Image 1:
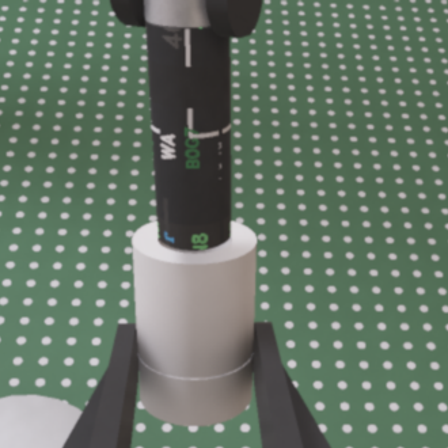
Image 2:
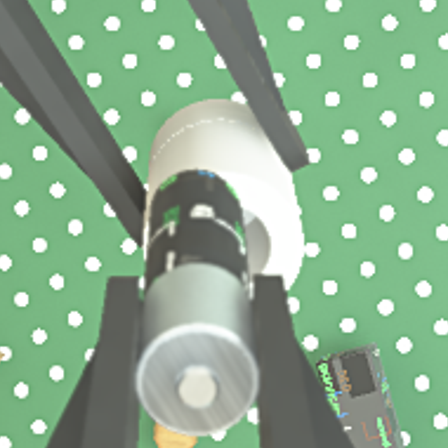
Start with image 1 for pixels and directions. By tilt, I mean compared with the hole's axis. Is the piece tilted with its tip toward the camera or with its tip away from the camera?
It's tilted 3° with its tip away from the camera.
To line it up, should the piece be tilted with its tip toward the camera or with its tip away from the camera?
Tilt it 3° with its tip toward the camera.
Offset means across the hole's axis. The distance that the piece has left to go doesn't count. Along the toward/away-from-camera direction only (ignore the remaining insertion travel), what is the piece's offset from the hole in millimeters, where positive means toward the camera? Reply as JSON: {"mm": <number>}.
{"mm": 6.6}
